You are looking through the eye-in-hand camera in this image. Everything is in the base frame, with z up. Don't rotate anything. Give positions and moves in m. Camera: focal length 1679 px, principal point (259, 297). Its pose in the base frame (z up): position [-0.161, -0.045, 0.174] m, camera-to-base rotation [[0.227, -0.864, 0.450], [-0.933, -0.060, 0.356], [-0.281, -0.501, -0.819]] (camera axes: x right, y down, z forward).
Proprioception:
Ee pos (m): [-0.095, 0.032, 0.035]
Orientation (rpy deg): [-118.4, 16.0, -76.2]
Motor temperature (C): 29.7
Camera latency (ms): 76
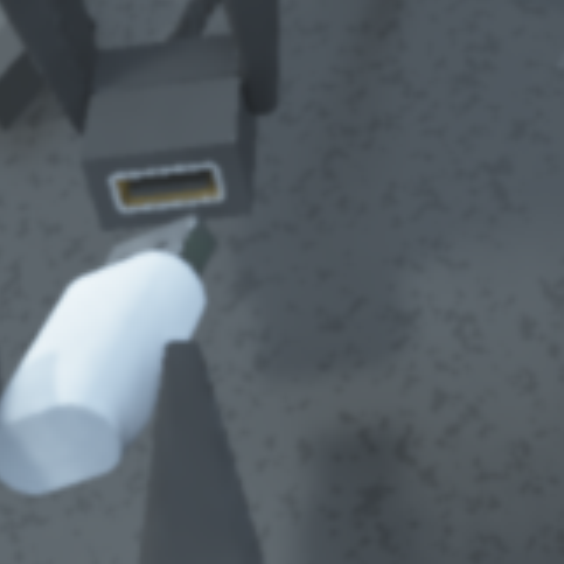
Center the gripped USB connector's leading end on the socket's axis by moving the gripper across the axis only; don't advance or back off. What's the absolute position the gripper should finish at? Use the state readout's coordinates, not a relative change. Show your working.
Now at [-0.095, 0.032, 0.035]
Move by [-0.001, 0.001, -0.001]
x: -0.095 - 0.001 = -0.096
y: 0.032 + 0.001 = 0.033
z: 0.035 - 0.001 = 0.034
Answer: [-0.096, 0.033, 0.034]

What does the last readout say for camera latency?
76 ms
